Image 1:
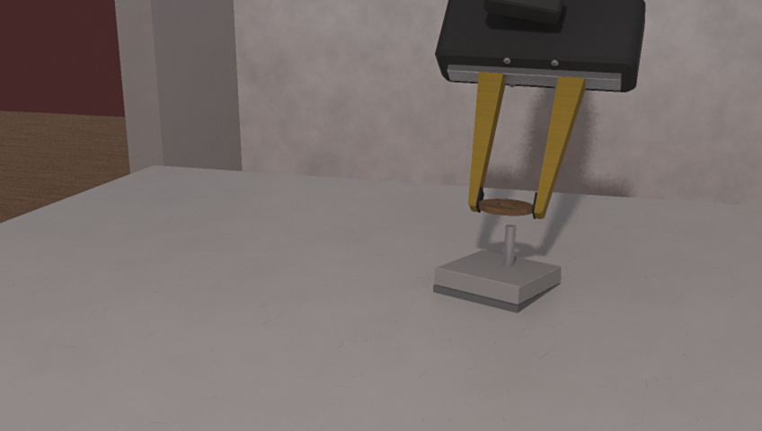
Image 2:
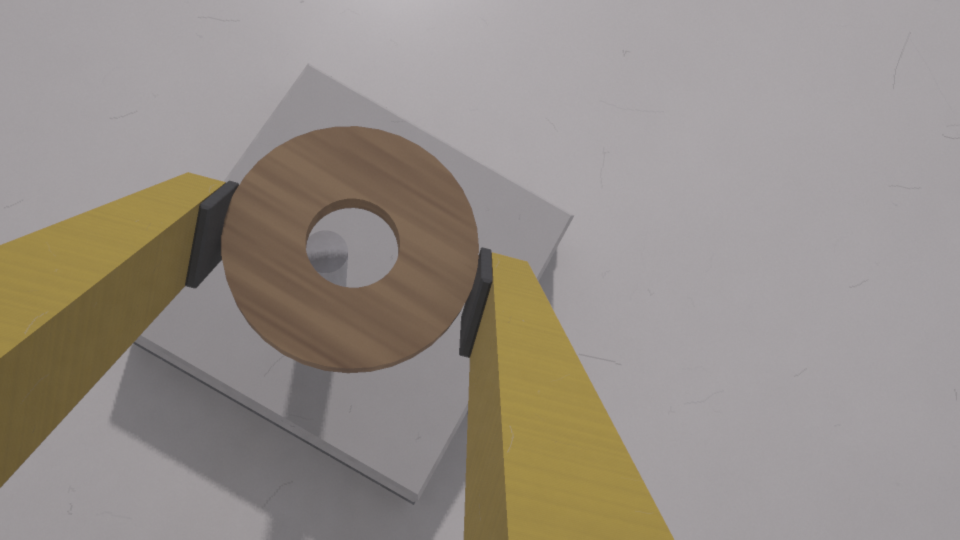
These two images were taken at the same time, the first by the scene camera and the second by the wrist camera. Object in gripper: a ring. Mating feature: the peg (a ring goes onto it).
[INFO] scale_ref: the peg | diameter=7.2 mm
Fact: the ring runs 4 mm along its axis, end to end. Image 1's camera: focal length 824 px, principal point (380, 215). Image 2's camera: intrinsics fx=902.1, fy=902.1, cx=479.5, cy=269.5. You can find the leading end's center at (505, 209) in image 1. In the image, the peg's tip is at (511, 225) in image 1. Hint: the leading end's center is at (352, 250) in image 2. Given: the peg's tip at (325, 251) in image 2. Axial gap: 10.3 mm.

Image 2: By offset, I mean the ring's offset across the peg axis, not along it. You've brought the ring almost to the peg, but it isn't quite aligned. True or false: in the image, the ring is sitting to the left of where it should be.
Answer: False
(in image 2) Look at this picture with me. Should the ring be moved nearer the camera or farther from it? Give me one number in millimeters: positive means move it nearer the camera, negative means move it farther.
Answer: -3.0 mm
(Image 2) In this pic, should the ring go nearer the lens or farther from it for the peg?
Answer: Farther
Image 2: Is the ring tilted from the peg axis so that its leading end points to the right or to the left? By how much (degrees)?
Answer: 0°
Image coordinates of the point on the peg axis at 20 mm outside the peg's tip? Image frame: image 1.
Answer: (513, 197)
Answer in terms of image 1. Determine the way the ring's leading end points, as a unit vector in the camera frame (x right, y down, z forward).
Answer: [-0.04, 0.97, 0.22]
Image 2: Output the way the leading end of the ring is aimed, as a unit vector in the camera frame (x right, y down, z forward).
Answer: [-0.16, 0.29, 0.95]
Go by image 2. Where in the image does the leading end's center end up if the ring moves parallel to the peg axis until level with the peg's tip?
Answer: (351, 270)
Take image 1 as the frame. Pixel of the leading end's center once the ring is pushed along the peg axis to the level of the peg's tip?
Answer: (504, 224)
